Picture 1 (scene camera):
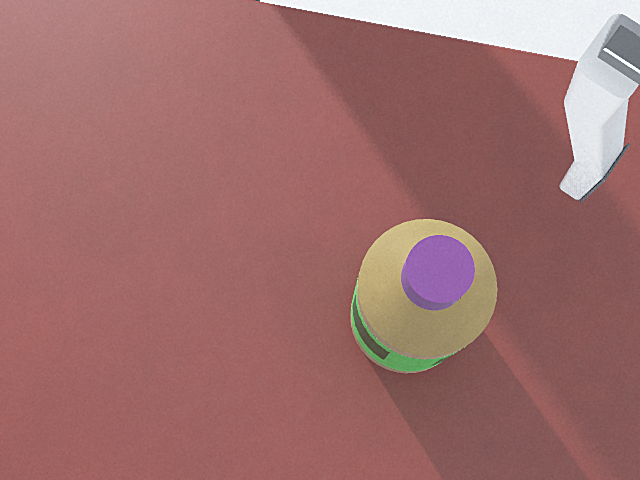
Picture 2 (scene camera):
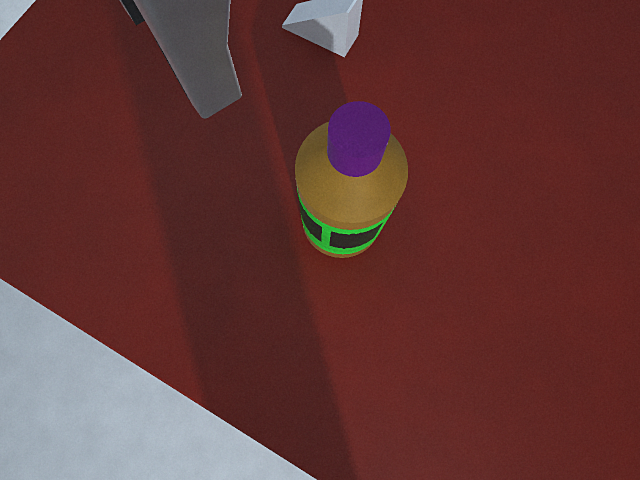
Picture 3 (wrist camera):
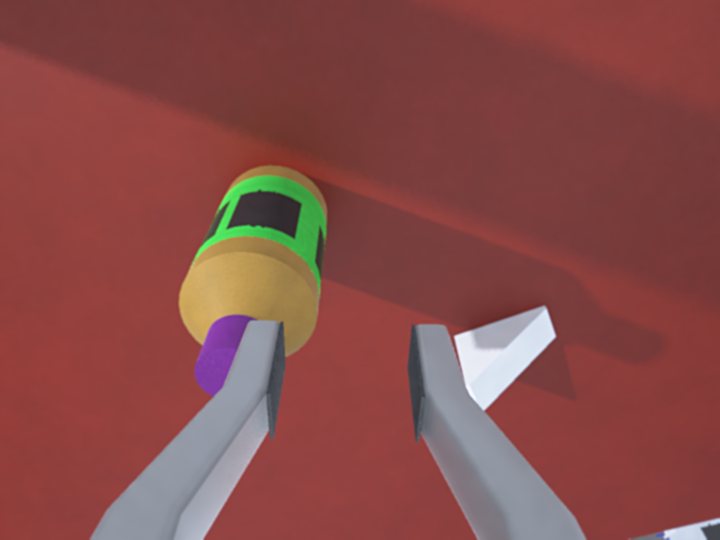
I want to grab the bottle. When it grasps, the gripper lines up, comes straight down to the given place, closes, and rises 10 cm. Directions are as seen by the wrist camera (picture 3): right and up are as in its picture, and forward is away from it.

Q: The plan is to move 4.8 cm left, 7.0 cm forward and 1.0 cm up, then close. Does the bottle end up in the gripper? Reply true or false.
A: false

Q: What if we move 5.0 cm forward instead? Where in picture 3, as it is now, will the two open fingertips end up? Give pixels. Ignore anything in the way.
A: (302, 325) and (397, 328)

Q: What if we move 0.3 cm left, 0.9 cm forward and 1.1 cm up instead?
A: (280, 302) and (398, 305)
